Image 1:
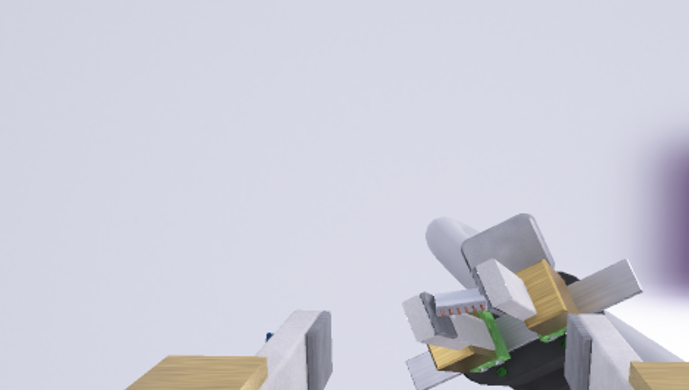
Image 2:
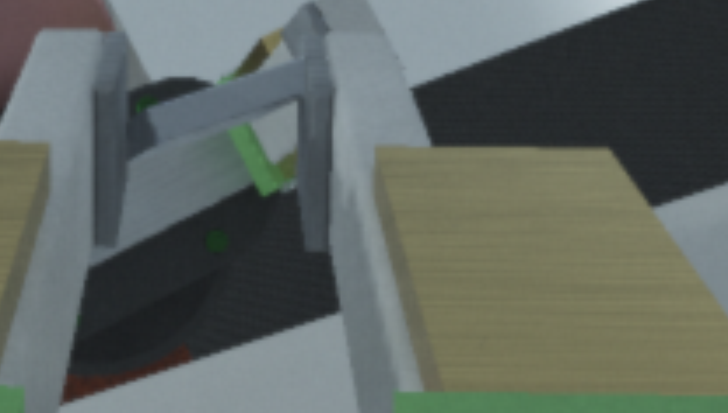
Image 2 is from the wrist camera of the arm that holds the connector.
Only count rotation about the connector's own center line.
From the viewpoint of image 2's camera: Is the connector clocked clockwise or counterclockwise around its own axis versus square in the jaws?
Counterclockwise

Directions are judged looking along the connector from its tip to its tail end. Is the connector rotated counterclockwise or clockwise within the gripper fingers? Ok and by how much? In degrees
Clockwise, 20°

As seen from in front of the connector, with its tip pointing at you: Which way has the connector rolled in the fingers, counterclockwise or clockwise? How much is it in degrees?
Clockwise, 20°
